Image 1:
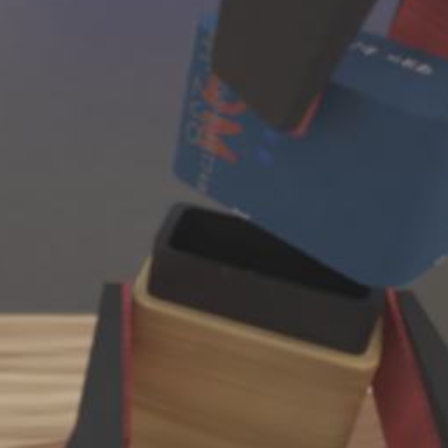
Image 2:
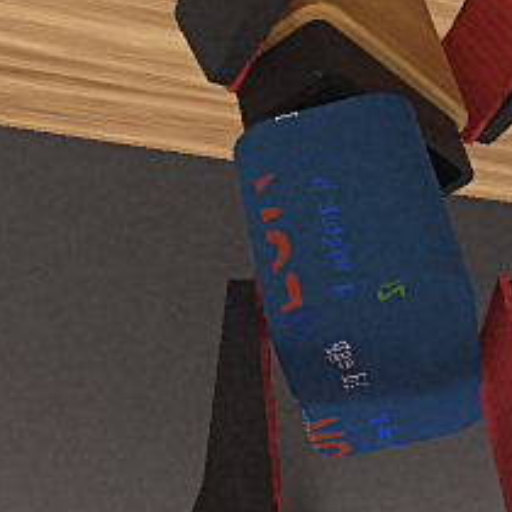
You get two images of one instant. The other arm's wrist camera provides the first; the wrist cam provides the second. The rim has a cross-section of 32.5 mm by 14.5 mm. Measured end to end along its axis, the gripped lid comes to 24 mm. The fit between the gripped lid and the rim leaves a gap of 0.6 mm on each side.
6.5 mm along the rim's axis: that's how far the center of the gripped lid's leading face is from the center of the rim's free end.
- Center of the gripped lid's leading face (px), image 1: (303, 205)
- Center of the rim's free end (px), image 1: (270, 250)
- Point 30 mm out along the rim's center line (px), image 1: (319, 56)
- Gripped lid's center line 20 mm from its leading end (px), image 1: (338, 76)
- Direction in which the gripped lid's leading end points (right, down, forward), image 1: [-0.08, 0.85, 0.52]
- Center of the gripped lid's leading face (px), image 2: (339, 202)
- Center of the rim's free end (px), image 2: (364, 155)
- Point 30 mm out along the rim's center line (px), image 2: (427, 370)
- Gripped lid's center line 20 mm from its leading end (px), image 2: (378, 348)
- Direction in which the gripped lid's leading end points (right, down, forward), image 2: [-0.11, -0.77, 0.63]
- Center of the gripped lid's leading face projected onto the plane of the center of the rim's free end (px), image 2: (328, 161)
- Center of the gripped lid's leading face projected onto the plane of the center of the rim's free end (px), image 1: (293, 242)
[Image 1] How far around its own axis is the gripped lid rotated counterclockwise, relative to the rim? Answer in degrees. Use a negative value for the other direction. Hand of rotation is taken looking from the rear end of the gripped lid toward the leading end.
-28
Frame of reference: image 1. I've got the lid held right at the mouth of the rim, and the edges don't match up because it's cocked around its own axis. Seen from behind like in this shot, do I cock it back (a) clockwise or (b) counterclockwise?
b
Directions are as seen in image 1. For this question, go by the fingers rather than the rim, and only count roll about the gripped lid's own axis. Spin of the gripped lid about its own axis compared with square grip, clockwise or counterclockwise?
Counterclockwise
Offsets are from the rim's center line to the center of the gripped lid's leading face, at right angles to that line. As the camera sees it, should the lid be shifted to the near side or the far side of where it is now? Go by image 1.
the near side
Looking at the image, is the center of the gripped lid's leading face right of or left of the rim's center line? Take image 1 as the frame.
Right
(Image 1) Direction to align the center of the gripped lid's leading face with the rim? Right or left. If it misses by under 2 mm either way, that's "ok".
Left
